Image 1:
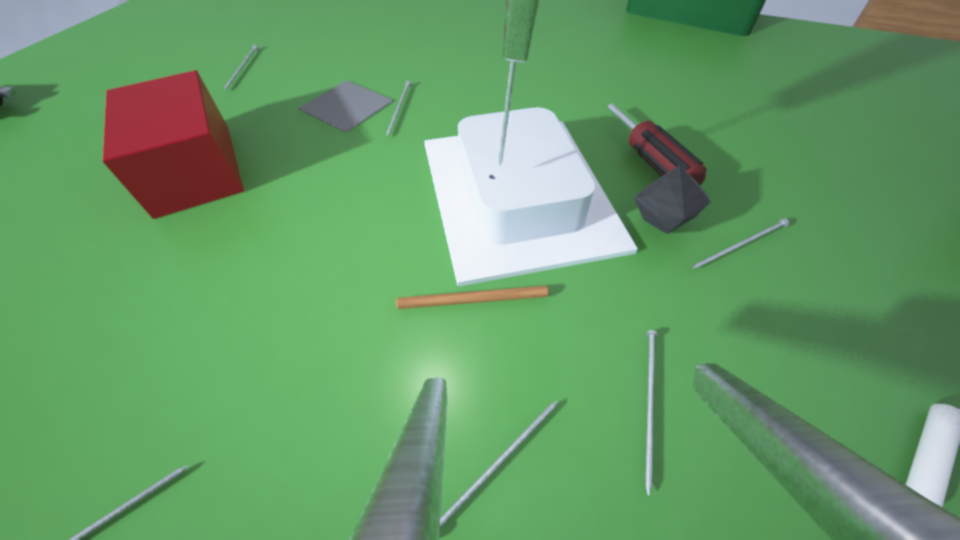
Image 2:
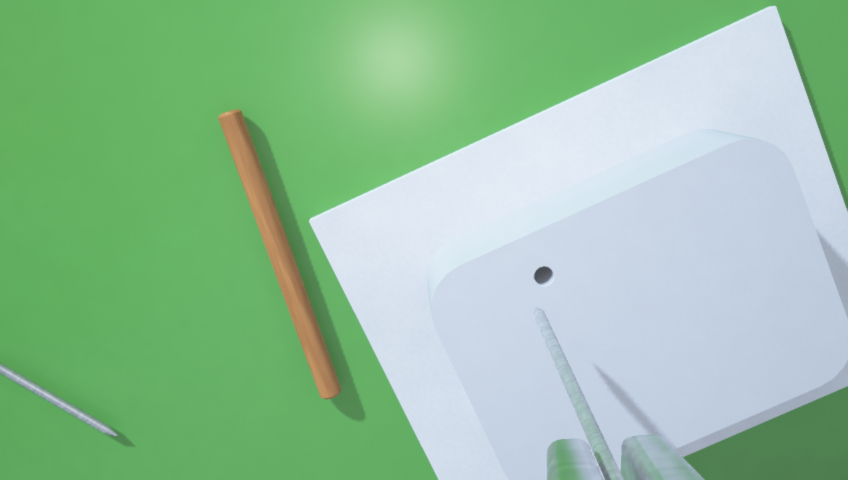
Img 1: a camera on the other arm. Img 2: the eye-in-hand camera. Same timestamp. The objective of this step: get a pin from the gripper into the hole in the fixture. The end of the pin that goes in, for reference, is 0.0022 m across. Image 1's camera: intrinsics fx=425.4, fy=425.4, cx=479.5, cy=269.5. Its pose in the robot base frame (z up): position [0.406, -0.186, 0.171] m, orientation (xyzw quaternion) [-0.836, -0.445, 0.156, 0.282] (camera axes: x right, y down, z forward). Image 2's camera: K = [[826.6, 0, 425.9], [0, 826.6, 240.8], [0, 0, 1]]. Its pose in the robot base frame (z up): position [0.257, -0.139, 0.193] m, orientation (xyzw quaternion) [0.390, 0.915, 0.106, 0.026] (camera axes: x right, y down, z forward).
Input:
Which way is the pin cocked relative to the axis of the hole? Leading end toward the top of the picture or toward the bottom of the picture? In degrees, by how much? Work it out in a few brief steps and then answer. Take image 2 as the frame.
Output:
Leading end at (536, 307)
50 mm back along its center line: (596, 439)
If it were straight, that would be at (596, 414)
The difference has a component of 25.8 px toward the bottom of the picture
At about 6.74 px/mm, that's 25.8 / 6.74 = 3.8 mm
Its rear end leans asin(3.8 / 50) = 4° that way, so its leading end points toward the top of the picture
Final answer: Up, 4°

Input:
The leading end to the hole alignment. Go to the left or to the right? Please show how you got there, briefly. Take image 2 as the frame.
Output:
Leading end at (536, 307), hole at (544, 276)
Gap along the axis ≈ 9.4 mm
Pushed straight in, it lands at (528, 294)
Its miss has a component of 14.8 px to the left
Scale that way ≈ 4.8 px/mm
Offset = 14.8 / 4.8 = 3.1 mm
Final answer: Right

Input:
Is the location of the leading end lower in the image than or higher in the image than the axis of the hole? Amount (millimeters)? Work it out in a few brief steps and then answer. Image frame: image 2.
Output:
Leading end at (536, 307), hole at (544, 276)
Gap along the axis ≈ 9.4 mm
Pushed straight in, it lands at (528, 294)
Its miss has a component of 18.1 px toward the bottom of the picture
Scale that way ≈ 4.66 px/mm
Offset = 18.1 / 4.66 = 3.9 mm
Final answer: Lower, 3.9 mm
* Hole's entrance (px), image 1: (492, 176)
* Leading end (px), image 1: (499, 166)
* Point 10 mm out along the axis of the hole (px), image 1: (493, 160)
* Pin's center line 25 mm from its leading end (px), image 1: (505, 121)
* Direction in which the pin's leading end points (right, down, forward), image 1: [-0.07, 0.60, 0.80]
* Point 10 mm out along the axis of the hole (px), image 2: (553, 289)
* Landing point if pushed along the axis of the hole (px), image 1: (499, 181)

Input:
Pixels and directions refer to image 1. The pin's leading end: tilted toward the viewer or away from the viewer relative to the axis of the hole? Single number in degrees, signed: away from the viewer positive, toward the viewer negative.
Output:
1
